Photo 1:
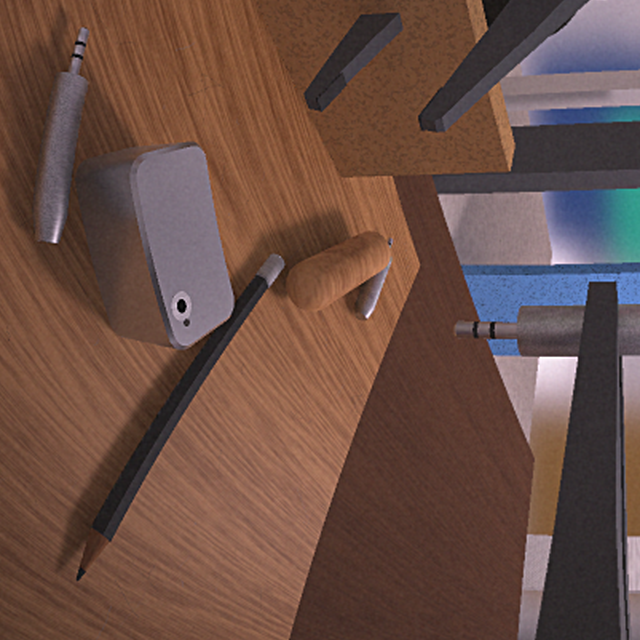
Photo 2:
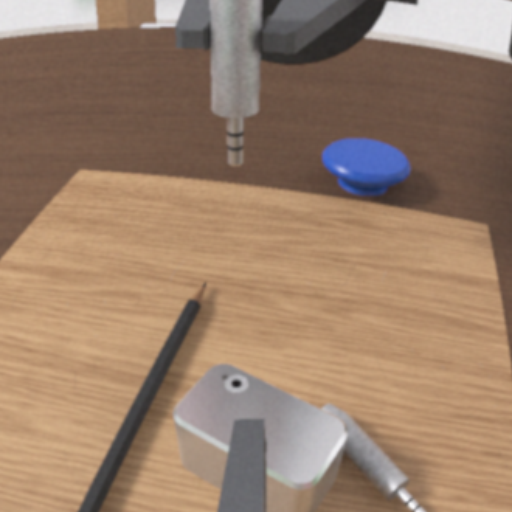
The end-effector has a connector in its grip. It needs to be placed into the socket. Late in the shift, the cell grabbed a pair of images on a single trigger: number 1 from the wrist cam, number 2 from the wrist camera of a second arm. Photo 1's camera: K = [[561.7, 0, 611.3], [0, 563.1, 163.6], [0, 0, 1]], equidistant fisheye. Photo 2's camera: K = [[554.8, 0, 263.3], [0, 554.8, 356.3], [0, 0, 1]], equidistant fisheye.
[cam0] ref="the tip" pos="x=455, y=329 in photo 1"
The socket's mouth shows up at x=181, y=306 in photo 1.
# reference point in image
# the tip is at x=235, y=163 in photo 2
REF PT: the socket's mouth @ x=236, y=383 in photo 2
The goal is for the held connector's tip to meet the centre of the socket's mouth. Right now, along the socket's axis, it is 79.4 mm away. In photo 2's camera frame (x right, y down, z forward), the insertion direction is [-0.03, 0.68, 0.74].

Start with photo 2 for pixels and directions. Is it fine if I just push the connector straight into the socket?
Yes. It's lined up and straight, so slide it straight in.

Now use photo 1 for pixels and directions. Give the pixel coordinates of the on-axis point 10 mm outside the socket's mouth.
x=206, y=309

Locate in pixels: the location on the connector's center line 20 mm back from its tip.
x=551, y=331

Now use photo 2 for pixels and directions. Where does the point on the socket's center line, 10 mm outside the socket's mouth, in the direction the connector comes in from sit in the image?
x=236, y=363

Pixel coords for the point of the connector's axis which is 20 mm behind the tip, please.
x=235, y=83

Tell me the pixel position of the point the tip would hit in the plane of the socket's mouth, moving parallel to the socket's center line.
x=236, y=383

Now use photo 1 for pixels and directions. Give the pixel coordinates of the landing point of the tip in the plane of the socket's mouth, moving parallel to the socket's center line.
x=181, y=306
